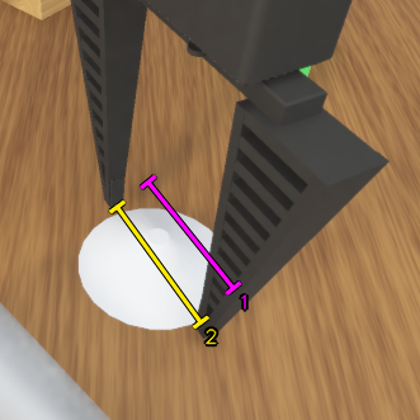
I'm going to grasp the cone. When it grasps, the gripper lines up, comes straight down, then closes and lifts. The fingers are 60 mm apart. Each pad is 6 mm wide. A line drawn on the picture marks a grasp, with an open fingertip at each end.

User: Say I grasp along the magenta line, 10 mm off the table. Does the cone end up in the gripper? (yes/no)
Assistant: no
